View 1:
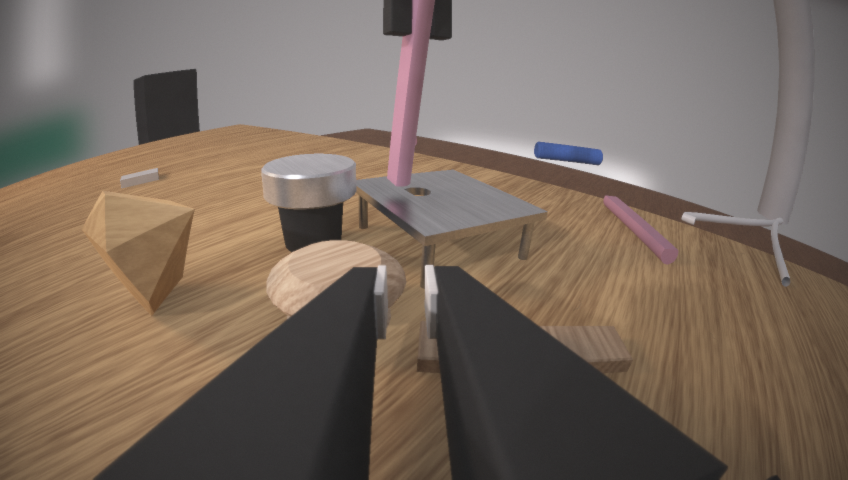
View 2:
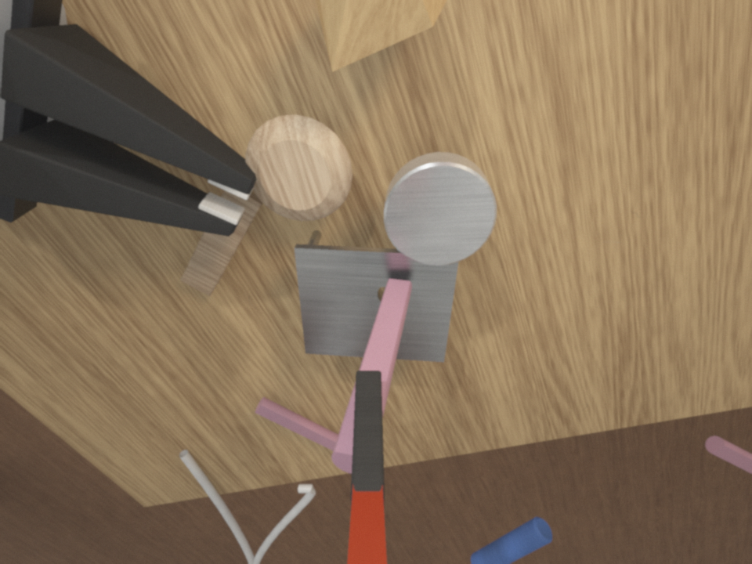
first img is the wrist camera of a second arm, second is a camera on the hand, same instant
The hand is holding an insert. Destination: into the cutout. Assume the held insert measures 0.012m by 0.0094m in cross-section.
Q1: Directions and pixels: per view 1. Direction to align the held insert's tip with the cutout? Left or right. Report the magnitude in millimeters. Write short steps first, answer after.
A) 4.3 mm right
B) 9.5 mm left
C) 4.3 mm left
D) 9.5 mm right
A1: Leading end at (397, 181), cutout at (417, 191)
Gap along the axis ≈ 5.1 mm
Pushed straight in, it lands at (397, 191)
Its miss has a component of 19.7 px left
Scale that way ≈ 2.07 px/mm
Offset = 19.7 / 2.07 = 9.5 mm
Answer: D

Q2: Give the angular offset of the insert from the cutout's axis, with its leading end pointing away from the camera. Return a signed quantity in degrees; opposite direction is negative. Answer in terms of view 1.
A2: 6

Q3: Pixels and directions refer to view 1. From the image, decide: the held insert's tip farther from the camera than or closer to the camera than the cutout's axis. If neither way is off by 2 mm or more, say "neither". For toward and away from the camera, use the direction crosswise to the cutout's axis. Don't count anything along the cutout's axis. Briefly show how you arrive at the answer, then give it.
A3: View 1: leading end at (397, 181), cutout at (417, 191)
View 2: leading end at (399, 285), cutout at (391, 294)
Let g be the gap along the axis, d the offset away from view 1's camera, and s the offset to the right in view 1
s ≈ -9.5 mm
In view 1 it looks 4.4 mm out along the axis: 0.95 g + 0.3 d + 0.01 s = 4.4
In view 2 it looks 3.5 mm across the axis (right is positive): 0.88 d - 0.47 s = 3.5
Solving: g = 5.1 mm, d = -1.1 mm
Answer: neither

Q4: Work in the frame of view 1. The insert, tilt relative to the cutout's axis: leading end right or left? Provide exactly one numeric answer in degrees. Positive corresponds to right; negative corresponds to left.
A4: -4
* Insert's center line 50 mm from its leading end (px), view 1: (410, 76)
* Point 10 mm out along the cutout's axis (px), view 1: (418, 171)
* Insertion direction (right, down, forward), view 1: [-0.06, 0.90, 0.43]
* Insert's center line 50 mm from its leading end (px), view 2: (379, 360)
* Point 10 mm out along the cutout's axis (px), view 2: (390, 306)
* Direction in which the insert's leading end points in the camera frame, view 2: [0.20, -0.55, 0.81]
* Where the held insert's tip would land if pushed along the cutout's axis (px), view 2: (399, 280)
